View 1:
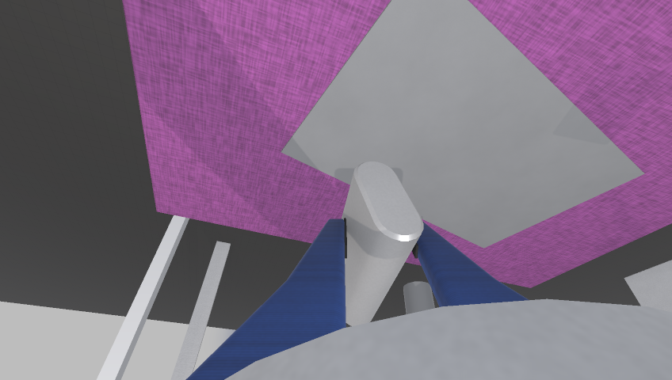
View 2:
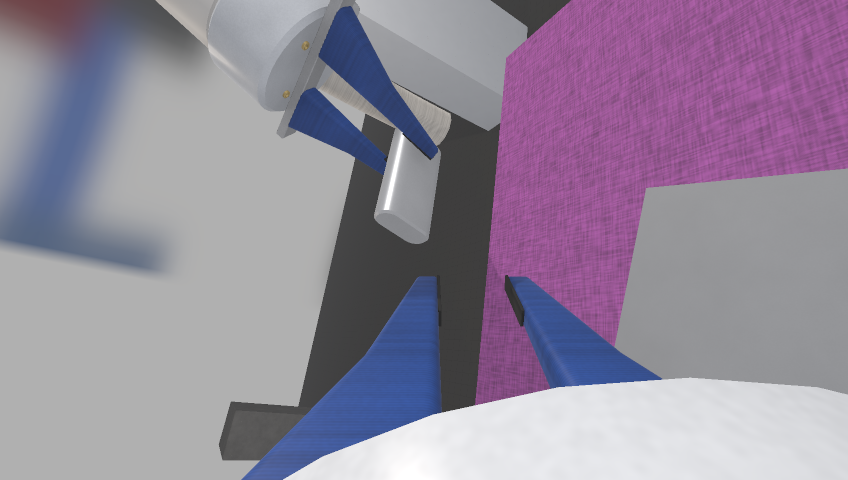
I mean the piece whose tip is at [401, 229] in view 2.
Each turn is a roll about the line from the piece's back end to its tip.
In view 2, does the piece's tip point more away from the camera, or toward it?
Toward
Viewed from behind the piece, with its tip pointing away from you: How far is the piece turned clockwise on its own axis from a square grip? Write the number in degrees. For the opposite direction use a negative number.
-16
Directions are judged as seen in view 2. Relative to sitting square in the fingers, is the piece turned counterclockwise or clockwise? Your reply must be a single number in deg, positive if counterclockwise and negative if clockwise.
-16
